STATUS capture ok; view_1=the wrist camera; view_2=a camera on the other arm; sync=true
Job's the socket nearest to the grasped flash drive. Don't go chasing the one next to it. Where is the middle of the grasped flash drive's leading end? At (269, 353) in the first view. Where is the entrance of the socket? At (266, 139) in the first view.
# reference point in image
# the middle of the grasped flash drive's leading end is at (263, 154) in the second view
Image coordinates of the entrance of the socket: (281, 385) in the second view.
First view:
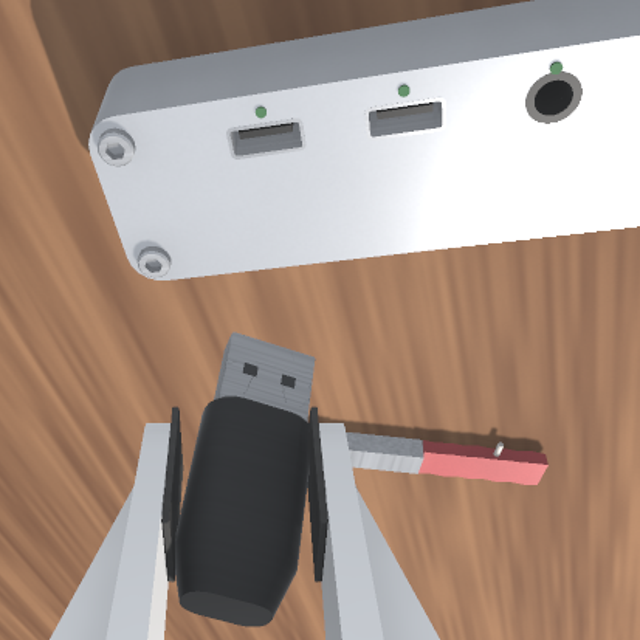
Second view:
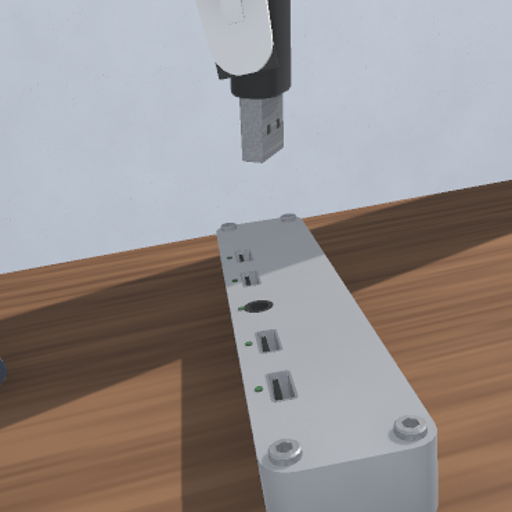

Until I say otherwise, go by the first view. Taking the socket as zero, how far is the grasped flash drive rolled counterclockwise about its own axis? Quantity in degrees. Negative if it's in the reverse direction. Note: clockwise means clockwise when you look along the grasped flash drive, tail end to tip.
-28
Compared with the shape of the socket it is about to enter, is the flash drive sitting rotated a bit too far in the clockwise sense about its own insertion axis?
Yes
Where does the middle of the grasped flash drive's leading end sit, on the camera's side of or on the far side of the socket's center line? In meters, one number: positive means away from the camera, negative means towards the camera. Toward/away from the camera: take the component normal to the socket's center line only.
+0.0026
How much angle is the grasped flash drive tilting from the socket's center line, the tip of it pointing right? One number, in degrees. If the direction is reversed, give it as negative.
+4
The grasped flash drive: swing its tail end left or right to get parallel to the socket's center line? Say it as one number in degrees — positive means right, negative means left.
+4
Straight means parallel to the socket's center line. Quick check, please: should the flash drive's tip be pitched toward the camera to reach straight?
No
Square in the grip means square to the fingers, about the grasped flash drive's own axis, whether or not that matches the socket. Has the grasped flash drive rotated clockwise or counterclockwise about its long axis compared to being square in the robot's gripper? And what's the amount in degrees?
17° clockwise
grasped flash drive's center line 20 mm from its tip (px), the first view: (249, 474)
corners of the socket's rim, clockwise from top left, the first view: (229, 131), (298, 121), (302, 146), (235, 156)
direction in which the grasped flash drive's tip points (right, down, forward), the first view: [0.14, -0.80, 0.58]
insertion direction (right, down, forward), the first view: [0.07, -0.74, 0.67]
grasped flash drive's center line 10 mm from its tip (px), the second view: (262, 102)
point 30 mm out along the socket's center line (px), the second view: (263, 265)
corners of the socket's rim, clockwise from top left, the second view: (267, 375), (287, 371), (295, 397), (274, 401)
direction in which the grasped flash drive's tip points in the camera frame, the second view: [0.00, 0.85, 0.52]
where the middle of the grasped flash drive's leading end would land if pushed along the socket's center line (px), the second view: (293, 378)
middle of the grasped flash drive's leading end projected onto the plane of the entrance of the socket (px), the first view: (282, 154)
